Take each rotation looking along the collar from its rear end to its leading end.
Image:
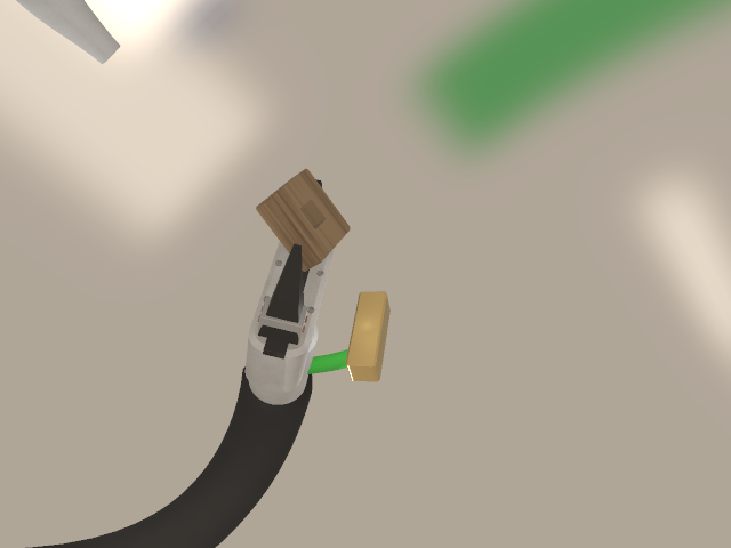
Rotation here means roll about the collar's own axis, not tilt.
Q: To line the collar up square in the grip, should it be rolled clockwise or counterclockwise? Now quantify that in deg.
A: clockwise, 20°
